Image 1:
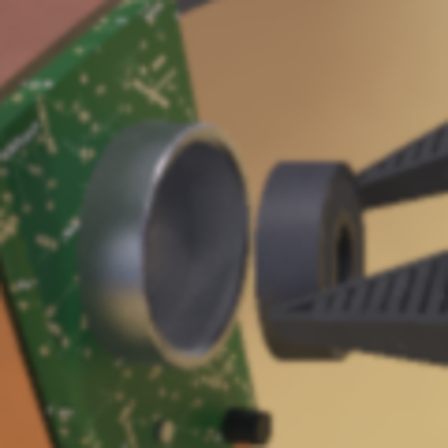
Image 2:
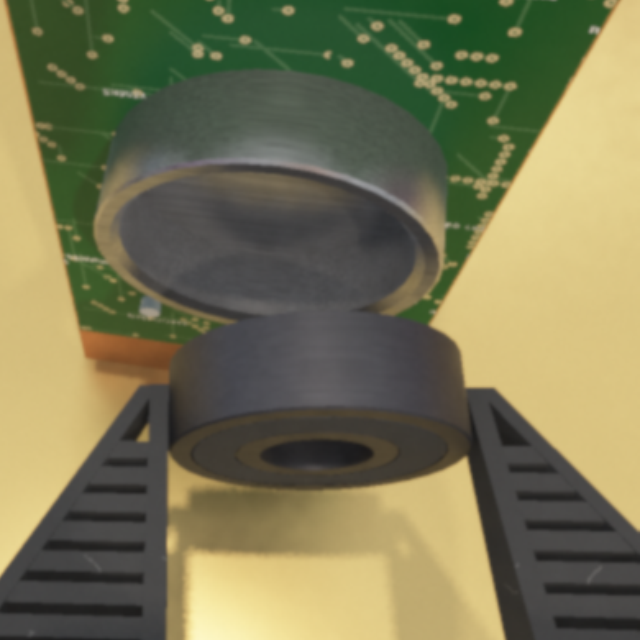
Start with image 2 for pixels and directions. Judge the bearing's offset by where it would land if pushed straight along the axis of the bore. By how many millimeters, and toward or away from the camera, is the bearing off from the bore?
7.5 mm away from the camera.

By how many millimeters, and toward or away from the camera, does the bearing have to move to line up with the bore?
7.5 mm toward the camera.

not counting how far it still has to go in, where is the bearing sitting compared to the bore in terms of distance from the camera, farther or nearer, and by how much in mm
farther, 7.5 mm

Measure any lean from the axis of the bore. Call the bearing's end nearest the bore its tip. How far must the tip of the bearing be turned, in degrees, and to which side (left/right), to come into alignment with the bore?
8.6 degrees, right

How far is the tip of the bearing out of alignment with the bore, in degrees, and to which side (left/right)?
8.6 degrees, left

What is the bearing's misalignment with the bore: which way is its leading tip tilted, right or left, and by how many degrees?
Left, 8.6 degrees

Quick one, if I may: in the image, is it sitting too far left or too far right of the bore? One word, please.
right
